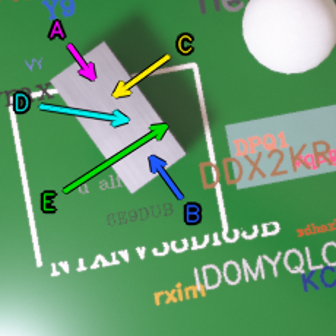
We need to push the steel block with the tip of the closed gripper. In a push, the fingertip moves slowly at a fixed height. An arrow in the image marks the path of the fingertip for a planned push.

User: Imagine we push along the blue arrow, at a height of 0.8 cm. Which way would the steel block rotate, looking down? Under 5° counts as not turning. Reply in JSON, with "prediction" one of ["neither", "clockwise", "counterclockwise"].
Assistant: {"prediction": "neither"}
